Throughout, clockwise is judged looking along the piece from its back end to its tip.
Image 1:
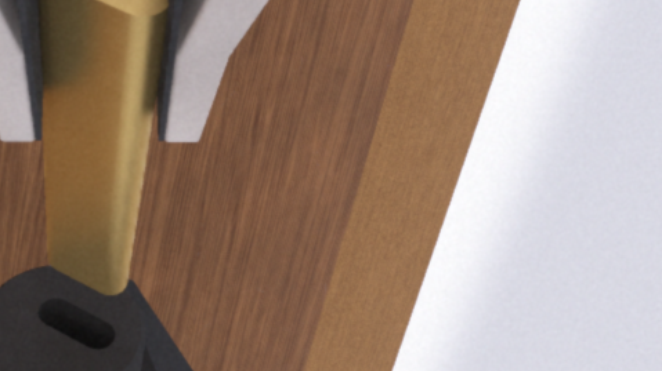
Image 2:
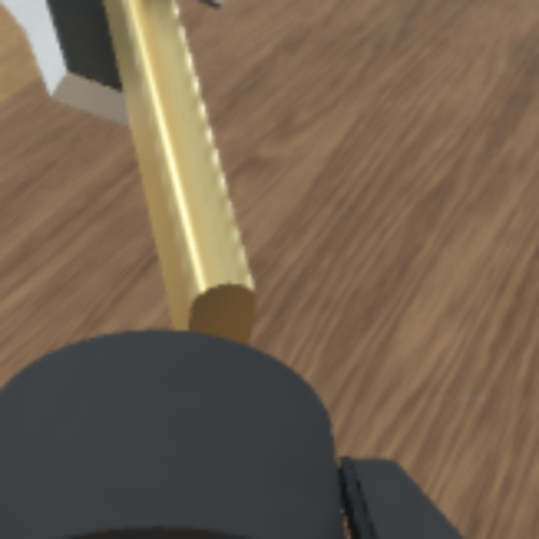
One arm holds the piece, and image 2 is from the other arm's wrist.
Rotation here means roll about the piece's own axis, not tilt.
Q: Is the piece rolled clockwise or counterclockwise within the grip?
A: Clockwise
